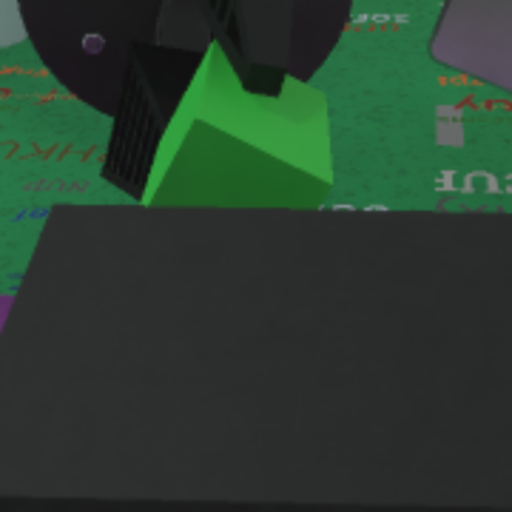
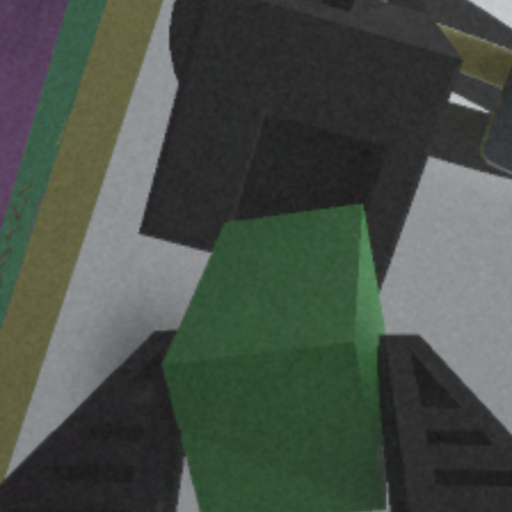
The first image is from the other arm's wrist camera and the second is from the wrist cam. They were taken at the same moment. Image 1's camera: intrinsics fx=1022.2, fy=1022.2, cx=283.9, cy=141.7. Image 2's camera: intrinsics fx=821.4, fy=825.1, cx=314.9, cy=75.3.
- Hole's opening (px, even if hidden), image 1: x=236, y=348
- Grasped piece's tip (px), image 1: x=230, y=212
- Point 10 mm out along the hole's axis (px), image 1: x=240, y=296
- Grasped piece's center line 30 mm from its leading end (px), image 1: x=240, y=132
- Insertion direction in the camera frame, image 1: [-0.02, 0.48, -0.88]
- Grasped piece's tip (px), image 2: x=305, y=277
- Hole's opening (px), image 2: x=307, y=186
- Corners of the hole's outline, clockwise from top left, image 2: x=266, y=114, x=384, y=147, x=347, y=254, x=233, y=224
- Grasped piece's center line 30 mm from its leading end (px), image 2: x=283, y=399
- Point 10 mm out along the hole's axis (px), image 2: x=308, y=209
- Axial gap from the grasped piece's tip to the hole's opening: 29.1 mm
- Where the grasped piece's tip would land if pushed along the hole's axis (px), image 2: x=304, y=198
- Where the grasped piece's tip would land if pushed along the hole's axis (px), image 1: x=214, y=347
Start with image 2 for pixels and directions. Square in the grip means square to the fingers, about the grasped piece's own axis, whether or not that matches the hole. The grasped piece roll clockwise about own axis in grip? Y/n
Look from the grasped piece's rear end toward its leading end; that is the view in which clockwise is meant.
No
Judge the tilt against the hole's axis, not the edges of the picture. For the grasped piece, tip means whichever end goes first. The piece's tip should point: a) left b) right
a
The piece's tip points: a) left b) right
b
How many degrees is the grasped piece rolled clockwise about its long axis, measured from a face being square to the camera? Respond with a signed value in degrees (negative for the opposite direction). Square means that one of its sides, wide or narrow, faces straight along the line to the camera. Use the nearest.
-20
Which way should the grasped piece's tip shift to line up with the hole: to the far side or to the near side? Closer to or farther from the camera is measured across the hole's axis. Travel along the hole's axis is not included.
Near side
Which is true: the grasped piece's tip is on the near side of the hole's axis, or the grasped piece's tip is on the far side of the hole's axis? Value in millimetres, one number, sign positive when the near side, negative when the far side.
-2.5
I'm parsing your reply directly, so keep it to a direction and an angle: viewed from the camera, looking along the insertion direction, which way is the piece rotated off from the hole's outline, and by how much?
counterclockwise 27°
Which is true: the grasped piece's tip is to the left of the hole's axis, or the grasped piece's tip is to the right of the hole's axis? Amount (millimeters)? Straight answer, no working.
Left, 0.6 mm
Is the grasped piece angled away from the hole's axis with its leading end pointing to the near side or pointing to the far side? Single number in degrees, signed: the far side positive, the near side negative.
1
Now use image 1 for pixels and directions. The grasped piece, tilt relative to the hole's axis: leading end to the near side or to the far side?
Near side
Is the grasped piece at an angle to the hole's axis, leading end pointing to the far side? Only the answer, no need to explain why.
No
